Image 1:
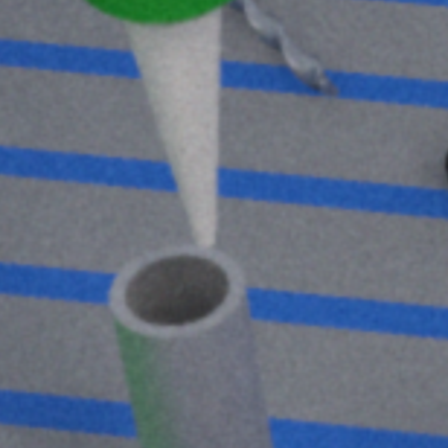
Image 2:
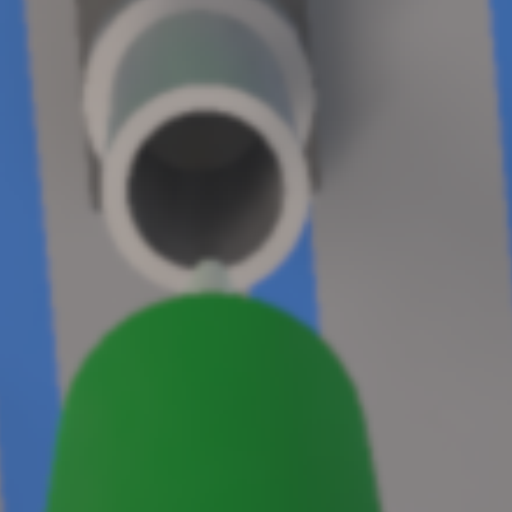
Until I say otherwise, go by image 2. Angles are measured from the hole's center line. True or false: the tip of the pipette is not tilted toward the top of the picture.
False
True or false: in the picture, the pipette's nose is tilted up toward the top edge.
True
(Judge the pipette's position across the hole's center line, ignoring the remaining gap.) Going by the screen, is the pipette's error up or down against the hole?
The error is down on the screen.
